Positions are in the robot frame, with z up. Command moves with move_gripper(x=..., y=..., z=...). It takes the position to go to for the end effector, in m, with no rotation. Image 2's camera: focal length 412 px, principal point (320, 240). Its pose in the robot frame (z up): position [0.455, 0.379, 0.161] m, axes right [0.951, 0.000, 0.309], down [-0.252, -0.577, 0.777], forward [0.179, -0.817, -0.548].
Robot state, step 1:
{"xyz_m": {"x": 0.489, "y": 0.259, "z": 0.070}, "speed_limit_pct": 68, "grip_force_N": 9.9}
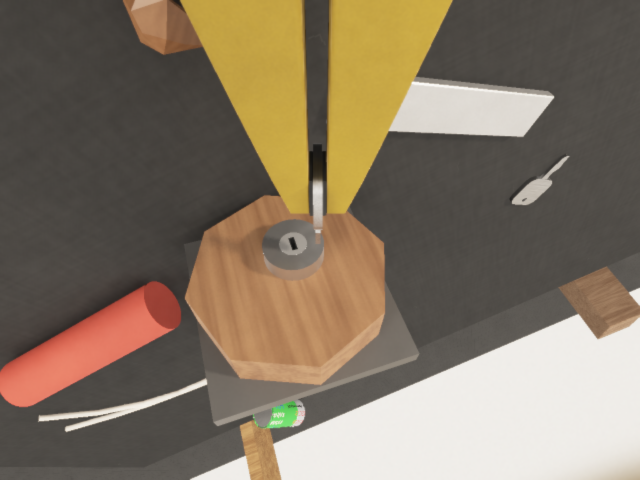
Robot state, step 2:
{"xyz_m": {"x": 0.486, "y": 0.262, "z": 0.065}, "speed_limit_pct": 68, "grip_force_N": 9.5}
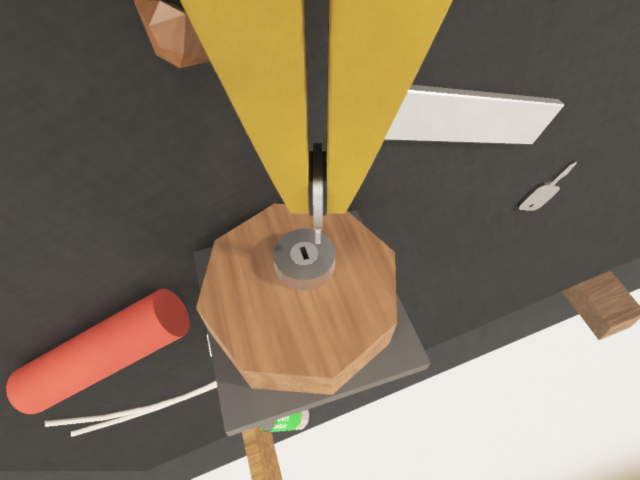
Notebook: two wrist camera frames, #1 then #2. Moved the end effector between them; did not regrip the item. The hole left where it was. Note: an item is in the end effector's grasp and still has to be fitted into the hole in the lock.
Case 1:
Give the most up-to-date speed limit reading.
68%
